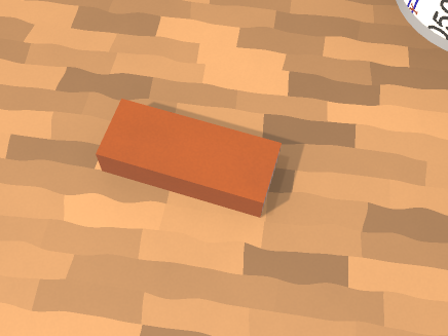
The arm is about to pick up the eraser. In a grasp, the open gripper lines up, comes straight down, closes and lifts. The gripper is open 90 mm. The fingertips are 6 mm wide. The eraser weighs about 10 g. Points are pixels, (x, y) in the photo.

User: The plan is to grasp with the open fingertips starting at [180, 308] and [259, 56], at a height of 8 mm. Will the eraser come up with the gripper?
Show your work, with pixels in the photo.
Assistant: Way in: clear.
The fingers overlap it by 4 mm from their tips.
Width at the pads: 20 mm
Once gripped, the pads press on it head-on.
Weight: about 10 g
Center of mass: [190, 157], 12 mm horizontally from the middle of where it's gripped
The pads can hold that.
Answer: Yes
